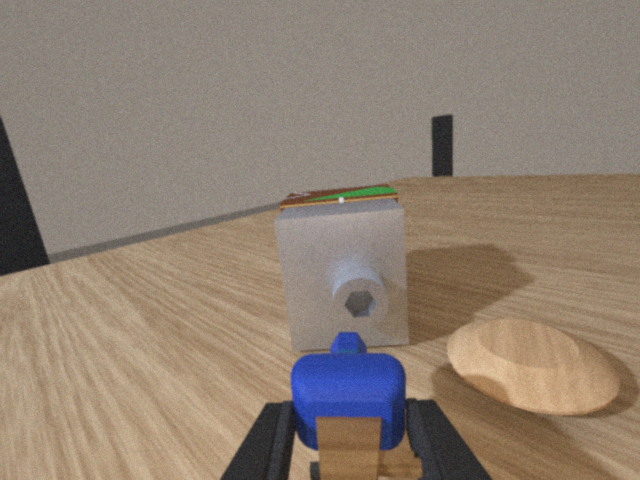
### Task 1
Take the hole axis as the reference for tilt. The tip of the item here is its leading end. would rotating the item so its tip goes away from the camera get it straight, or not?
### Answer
yes

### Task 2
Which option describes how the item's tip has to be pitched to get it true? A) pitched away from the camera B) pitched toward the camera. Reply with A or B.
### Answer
A

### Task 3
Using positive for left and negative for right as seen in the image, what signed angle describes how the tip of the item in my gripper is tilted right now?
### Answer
-2°

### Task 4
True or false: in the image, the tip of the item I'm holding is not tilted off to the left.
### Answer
True

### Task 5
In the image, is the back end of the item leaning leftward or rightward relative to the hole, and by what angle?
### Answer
Leftward, 2°

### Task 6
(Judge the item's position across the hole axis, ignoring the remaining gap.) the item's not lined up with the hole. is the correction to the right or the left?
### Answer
to the right

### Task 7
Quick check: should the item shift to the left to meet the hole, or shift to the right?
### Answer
It should shift to the right.

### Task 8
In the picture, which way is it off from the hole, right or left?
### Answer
left
